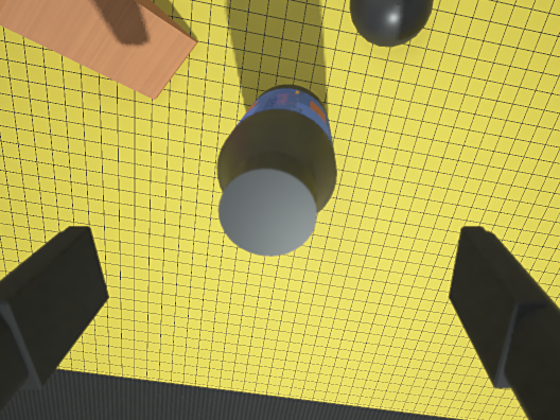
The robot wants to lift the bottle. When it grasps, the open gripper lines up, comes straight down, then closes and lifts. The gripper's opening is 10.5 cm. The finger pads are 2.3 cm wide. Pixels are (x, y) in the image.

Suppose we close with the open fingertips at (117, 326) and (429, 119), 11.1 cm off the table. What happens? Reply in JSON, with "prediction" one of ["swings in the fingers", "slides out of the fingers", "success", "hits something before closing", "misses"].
{"prediction": "misses"}
